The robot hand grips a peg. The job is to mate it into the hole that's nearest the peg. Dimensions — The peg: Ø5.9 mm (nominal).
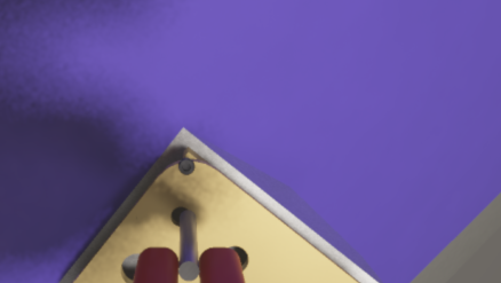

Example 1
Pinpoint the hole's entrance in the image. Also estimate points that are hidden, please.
[180, 216]
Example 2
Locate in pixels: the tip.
[187, 218]
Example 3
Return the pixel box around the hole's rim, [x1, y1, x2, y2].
[170, 206, 190, 226]
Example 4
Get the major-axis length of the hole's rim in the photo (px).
20
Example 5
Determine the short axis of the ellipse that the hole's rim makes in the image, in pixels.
20
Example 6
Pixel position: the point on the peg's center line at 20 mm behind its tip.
[188, 247]
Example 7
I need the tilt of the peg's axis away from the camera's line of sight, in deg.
26
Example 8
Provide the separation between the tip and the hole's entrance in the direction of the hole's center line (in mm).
0
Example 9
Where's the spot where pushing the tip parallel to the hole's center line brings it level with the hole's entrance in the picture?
[187, 217]
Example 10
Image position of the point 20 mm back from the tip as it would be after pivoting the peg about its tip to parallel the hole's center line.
[188, 244]
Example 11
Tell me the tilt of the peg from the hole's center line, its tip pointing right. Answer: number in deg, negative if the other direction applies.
0
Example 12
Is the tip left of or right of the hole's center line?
right
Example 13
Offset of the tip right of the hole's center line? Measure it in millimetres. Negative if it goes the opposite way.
3
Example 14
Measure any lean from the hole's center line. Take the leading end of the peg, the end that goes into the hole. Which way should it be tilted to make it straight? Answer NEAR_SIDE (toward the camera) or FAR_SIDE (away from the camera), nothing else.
FAR_SIDE
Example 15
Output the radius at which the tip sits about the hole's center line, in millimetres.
3
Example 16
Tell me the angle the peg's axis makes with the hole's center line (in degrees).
2
